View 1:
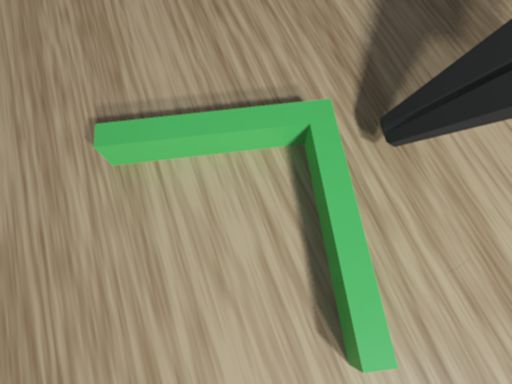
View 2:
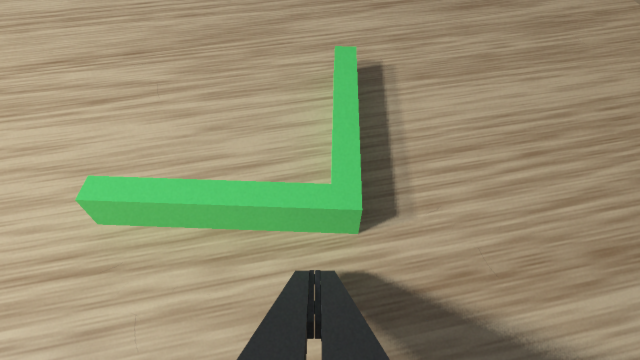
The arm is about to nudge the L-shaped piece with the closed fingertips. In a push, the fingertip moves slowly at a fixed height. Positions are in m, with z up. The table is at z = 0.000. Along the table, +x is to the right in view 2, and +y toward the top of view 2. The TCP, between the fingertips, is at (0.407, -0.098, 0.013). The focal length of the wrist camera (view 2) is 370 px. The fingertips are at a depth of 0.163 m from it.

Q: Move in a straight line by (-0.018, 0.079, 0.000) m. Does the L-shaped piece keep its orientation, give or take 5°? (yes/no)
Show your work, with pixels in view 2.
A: The push goes from (314, 276) to (283, 145).
In view 2, it goes mostly up.
The center of mass is at (286, 160).
The push's line passes through the center of mass.
Pushing up, through the center of mass, slides it with almost no turn.
Answer: yes

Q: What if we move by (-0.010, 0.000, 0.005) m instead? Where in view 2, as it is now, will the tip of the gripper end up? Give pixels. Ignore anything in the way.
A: (291, 272)
